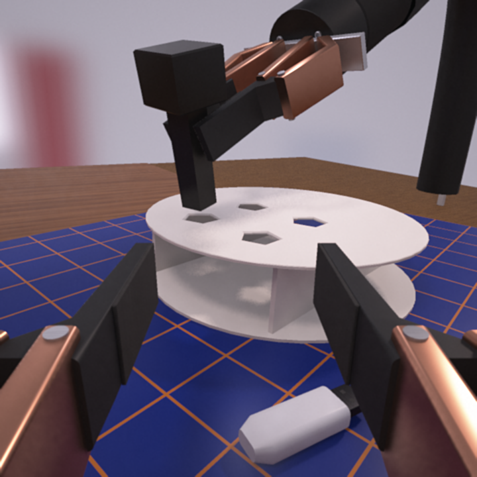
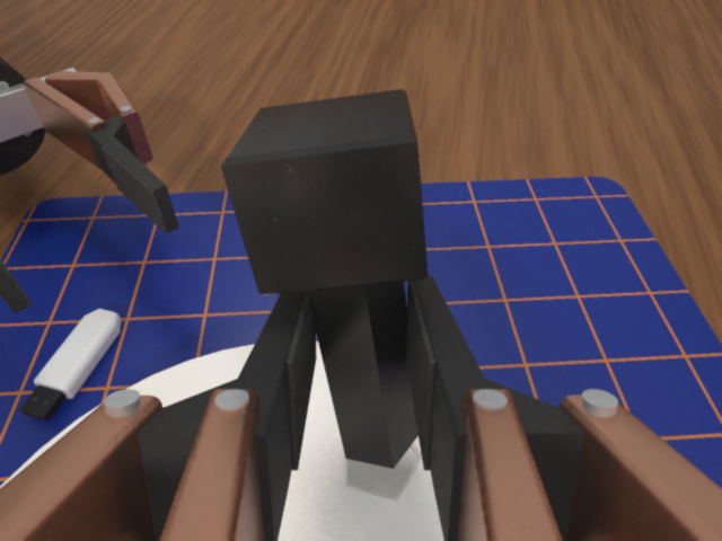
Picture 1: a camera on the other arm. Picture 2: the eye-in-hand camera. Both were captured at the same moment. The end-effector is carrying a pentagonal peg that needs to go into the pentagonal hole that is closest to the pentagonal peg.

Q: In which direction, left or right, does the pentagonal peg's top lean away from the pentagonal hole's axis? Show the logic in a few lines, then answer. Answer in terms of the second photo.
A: Tip at (380, 438)
50 mm back along its center line: (356, 303)
If it were straight, that would be at (386, 346)
The difference has a component of 34.3 px left
At about 4.29 px/mm, that's 34.3 / 4.29 = 8.0 mm
Its top leans asin(8.0 / 50) = 9° that way, so its tip points right
Answer: left

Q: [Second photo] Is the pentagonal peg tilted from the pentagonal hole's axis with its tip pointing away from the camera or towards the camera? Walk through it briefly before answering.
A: If it were straight, the pentagonal peg would be seen about 23° from end-on
It's seen about 39° from end-on
Its top leans 39 - 23 = 16° away from the camera, so its tip points towards the camera
Answer: towards

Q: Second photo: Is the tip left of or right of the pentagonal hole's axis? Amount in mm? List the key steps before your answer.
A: Tip at (380, 438), pentagonal hole at (379, 457)
Gap along the axis ≈ 10.3 mm
Pushed straight in, it lands at (379, 452)
Its miss has a component of 1.1 px left
Scale that way ≈ 3.23 px/mm
Offset = 1.1 / 3.23 = 0.3 mm
Answer: left, 0.3 mm

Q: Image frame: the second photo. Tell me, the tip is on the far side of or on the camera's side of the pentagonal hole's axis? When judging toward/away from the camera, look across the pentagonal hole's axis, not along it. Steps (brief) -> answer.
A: The second photo: tip at (380, 438), pentagonal hole at (379, 457)
The first photo: tip at (199, 203), pentagonal hole at (201, 217)
Let g be the gap along the axis, d the offset away from the second photo's camera, and s the offset to the right in the second photo
s ≈ -0.3 mm
In the second photo it looks 5.3 mm out along the axis: 0.36 g + 0.93 d = 5.3
In the first photo it looks 9.6 mm out along the axis: 0.96 g - 0.16 d + 0.23 s = 9.6
Solving: g = 10.4 mm, d = 1.7 mm
Answer: far side

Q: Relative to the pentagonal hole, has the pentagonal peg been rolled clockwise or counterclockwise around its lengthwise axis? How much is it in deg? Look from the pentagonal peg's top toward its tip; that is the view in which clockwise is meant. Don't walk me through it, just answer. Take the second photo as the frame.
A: clockwise, 2 degrees

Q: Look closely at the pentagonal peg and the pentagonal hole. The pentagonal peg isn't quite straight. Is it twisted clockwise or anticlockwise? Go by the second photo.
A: clockwise
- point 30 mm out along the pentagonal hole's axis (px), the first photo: (201, 173)
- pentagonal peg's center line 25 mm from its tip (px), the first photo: (194, 169)
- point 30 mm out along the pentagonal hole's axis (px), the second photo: (382, 414)
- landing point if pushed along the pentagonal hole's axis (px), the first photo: (199, 218)

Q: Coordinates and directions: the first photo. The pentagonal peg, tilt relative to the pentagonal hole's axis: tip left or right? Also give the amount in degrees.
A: right, 7 degrees

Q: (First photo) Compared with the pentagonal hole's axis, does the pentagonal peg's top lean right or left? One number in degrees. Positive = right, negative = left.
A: -7
